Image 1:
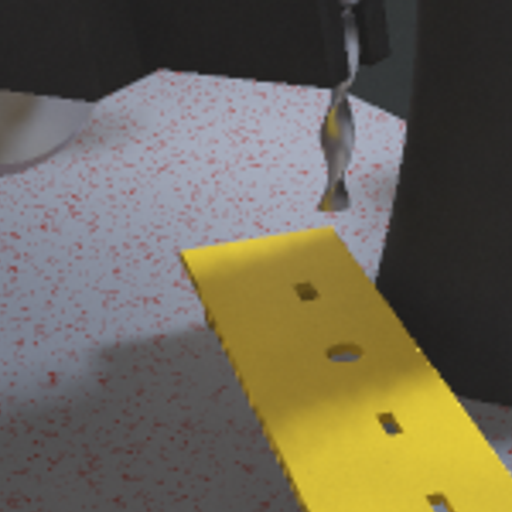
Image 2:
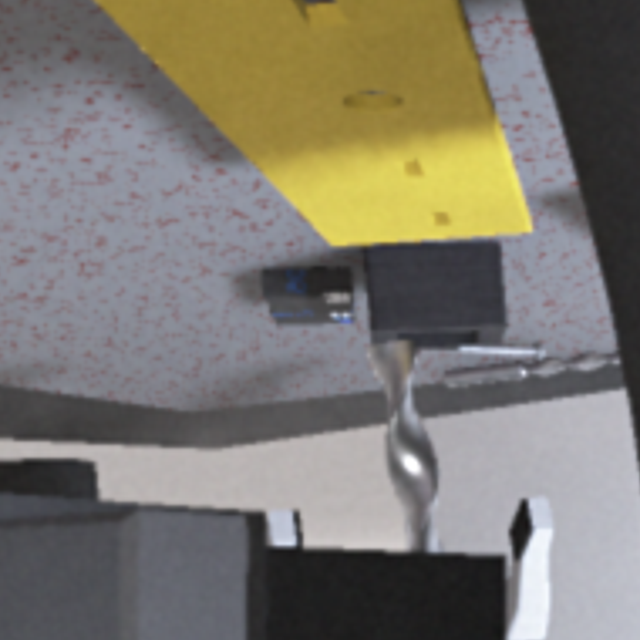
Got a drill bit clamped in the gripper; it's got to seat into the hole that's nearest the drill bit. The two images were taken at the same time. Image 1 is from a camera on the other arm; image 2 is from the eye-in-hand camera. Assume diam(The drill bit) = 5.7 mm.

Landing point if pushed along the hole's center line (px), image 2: [369, 101]
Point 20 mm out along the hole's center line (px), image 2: [388, 283]
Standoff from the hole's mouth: 26.7 mm
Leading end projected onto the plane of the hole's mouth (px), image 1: [342, 351]
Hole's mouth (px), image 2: [373, 102]

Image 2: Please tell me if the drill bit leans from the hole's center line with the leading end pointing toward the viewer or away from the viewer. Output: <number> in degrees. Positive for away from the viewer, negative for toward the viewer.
-4.2
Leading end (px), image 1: [333, 208]
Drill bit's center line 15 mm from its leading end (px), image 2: [414, 478]
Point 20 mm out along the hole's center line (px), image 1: [338, 246]
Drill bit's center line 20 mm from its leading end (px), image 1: [339, 94]

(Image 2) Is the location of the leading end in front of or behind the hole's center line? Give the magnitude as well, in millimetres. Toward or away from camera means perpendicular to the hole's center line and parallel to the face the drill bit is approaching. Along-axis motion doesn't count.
0.5 mm in front
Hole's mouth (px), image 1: [344, 352]
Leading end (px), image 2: [390, 343]
